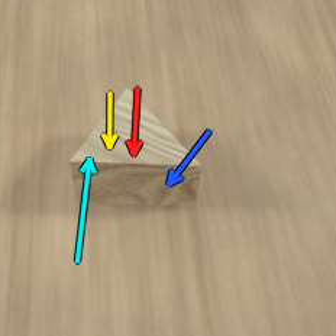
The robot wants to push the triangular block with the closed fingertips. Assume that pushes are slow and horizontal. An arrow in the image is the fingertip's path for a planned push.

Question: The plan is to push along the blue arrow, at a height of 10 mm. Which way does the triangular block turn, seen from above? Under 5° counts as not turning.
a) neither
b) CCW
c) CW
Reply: c
